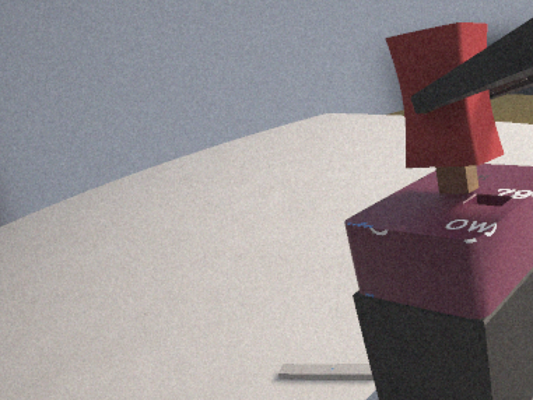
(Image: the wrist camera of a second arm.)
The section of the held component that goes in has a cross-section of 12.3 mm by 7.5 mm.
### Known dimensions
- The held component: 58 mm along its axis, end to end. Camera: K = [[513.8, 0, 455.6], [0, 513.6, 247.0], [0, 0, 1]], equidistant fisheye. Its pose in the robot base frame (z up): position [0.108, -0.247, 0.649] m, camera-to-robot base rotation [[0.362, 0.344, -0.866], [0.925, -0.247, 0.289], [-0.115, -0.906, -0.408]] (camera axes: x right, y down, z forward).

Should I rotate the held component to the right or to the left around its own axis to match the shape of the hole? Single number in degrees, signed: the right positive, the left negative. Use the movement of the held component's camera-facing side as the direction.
0

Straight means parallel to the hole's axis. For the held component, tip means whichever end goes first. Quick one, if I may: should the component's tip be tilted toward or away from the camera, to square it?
Away

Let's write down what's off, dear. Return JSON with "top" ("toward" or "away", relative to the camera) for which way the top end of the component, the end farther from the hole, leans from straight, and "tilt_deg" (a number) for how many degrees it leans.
{"top": "away", "tilt_deg": 5}

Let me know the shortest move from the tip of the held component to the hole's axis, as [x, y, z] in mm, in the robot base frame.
[13.4, 5.1, 0.0]

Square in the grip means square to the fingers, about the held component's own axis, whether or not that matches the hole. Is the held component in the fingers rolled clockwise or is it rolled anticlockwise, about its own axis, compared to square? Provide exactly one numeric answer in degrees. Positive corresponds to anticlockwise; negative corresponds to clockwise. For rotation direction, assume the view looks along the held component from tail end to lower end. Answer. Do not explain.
0

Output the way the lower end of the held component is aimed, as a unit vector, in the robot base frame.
[0.10, -0.01, -1.00]

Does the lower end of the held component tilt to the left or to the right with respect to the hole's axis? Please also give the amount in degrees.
1° right

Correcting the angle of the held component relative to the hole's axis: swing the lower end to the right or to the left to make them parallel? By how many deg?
1° left

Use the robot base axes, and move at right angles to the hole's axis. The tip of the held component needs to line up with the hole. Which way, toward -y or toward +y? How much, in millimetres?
5.1 mm +y

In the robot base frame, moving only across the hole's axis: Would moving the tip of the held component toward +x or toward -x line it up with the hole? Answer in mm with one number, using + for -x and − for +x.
-13.4

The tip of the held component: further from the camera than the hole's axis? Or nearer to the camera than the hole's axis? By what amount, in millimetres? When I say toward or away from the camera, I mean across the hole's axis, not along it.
10.7 mm further

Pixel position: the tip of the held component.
(459,190)

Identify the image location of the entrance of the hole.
(488,199)

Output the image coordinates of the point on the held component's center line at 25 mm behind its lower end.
(449,122)

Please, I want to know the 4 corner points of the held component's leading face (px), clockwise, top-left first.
(440,193), (450,188), (478,188), (468,193)

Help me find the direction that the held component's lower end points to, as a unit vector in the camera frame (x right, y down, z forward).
[0.14, 0.94, 0.32]

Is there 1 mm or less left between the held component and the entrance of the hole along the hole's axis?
Yes

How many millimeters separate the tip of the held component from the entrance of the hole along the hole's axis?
0.8 mm

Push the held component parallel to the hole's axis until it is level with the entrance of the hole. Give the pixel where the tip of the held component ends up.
(459,193)
